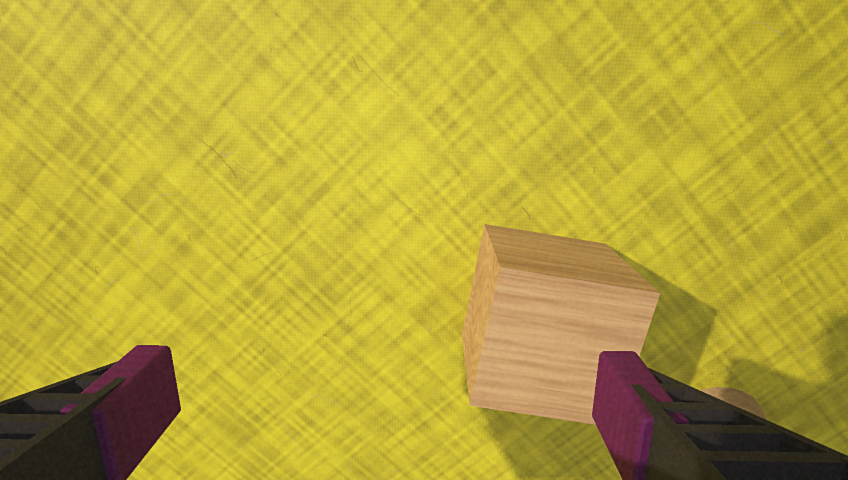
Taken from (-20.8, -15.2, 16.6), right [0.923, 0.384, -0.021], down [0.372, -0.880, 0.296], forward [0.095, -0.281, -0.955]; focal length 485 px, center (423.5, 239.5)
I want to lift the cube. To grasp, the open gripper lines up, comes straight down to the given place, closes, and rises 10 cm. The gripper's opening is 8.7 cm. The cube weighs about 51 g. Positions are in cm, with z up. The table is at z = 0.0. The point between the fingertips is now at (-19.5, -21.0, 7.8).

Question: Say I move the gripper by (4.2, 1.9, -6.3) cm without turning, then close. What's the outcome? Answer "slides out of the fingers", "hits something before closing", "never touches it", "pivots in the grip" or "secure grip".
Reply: secure grip

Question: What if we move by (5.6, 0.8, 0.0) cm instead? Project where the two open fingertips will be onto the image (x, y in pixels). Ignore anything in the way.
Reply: (436, 437) and (846, 444)

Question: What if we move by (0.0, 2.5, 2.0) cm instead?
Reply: (151, 323) and (713, 330)

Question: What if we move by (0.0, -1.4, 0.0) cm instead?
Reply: (162, 428) and (564, 434)

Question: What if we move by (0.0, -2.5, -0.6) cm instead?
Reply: (164, 449) and (534, 455)
